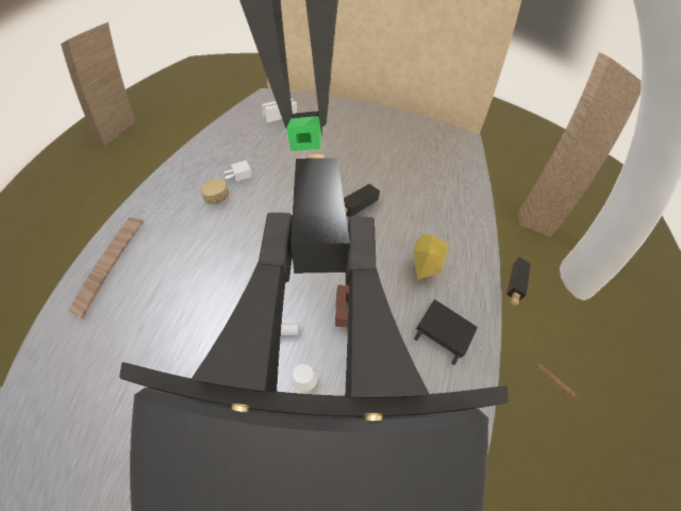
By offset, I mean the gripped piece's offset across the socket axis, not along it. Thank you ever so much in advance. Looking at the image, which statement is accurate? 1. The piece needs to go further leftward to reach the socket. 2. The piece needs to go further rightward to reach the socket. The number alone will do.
1
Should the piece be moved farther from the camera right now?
Yes
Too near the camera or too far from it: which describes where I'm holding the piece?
Too near the camera.
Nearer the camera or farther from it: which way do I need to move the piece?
Farther from it.
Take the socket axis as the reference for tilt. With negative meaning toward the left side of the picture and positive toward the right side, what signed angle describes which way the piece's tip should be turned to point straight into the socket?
+6°
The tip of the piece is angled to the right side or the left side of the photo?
It is angled to the left side.
